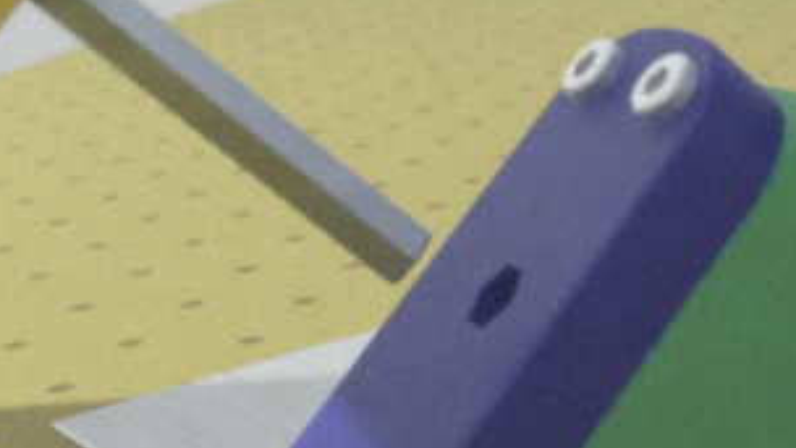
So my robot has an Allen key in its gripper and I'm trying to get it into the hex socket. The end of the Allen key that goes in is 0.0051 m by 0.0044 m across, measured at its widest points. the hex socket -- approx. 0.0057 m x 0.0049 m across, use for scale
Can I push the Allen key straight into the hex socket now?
Not yet. Swing the Allen key's tail end 9° nearer to the camera, pivoting on its tip. Move the Allen key 1.7 mm toward the top of the picture. Then slide it straight in.
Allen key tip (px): (411, 259)
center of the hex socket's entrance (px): (495, 296)
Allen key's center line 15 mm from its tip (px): (242, 126)
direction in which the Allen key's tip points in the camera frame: [0.75, 0.64, 0.16]
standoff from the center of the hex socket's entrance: 6.8 mm
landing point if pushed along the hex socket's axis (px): (481, 315)
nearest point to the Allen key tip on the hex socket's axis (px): (425, 239)
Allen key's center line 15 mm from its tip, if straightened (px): (249, 129)
